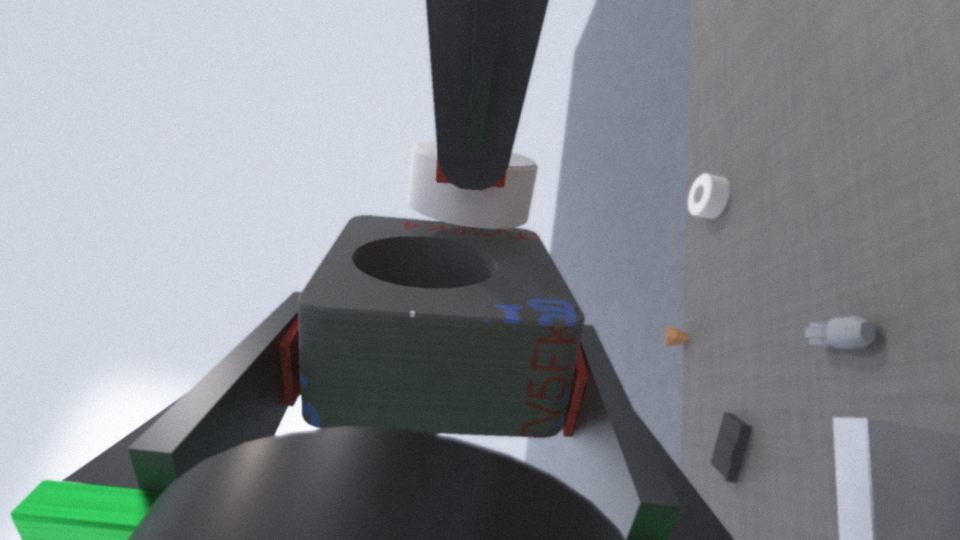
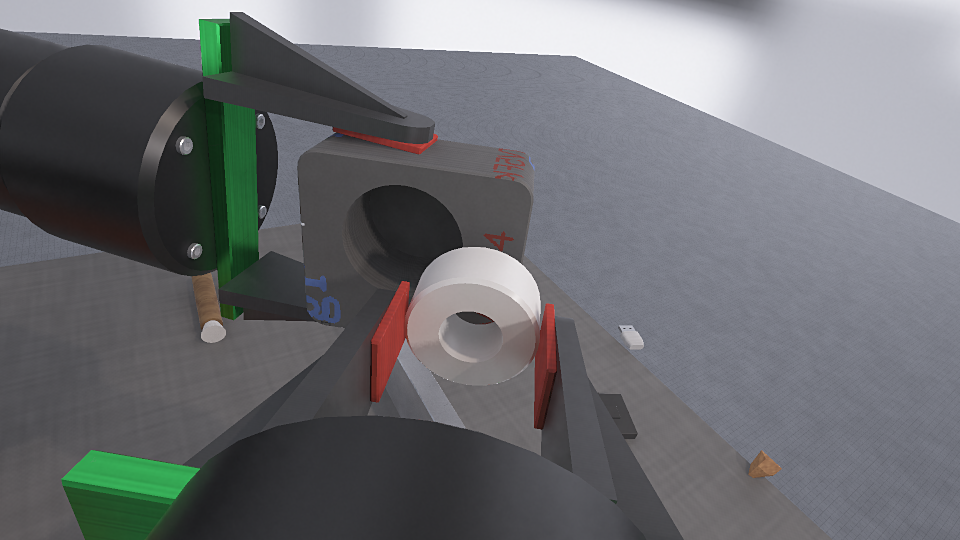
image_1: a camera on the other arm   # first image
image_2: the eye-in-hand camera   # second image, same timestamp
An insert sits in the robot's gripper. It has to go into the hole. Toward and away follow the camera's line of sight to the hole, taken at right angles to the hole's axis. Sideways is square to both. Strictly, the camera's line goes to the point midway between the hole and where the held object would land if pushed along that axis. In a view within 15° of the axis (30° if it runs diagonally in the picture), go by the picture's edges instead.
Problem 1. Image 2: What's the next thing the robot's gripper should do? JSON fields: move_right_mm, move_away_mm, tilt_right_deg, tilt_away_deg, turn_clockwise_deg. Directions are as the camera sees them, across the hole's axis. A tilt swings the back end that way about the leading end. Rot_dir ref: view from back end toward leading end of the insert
{"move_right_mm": -25.2, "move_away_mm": -4.6, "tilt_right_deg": -1, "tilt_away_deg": -2, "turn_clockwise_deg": 0}
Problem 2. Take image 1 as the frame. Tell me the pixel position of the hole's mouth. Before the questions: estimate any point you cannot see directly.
[426, 259]
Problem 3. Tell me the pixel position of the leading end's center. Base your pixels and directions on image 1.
[468, 209]
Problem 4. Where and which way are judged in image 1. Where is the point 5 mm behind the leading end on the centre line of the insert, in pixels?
[470, 192]
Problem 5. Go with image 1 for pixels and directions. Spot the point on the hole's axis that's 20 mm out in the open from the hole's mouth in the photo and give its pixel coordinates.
[432, 175]
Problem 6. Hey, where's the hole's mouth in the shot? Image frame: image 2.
[402, 243]
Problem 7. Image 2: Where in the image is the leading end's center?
[478, 301]
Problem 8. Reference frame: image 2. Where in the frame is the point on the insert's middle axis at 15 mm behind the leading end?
[471, 335]
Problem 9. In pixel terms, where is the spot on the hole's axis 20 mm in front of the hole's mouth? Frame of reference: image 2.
[381, 279]
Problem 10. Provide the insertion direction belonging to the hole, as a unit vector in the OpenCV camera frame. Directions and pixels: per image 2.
[0.10, -0.47, 0.88]
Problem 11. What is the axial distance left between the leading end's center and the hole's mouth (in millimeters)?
6.9 mm
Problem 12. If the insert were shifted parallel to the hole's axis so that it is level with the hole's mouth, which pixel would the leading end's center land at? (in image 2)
[480, 288]
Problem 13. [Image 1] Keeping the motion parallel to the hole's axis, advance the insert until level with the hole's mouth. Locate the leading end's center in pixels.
[465, 233]
